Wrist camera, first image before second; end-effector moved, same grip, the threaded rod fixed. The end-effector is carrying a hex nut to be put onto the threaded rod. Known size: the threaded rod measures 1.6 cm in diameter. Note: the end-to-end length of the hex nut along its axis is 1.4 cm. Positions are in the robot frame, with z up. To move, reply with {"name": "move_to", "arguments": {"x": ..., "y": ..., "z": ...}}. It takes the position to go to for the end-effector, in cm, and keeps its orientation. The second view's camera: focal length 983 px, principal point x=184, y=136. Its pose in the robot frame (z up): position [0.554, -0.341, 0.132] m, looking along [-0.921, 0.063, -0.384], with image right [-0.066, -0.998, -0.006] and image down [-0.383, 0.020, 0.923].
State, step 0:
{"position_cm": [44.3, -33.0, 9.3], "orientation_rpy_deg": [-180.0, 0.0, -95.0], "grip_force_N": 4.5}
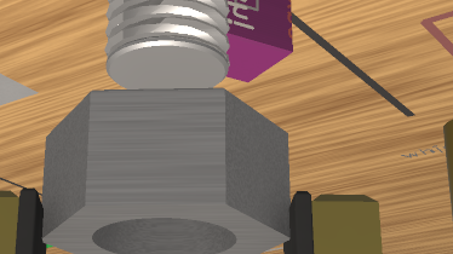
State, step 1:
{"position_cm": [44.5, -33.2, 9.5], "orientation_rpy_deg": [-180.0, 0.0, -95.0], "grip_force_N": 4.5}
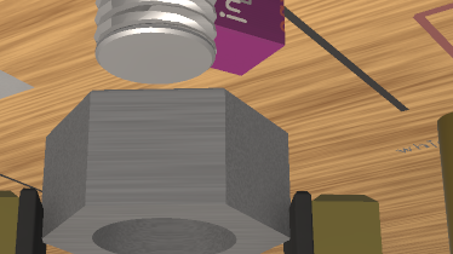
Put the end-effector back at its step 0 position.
{"name": "move_to", "arguments": {"x": 44.3, "y": -33.0, "z": 9.3}}
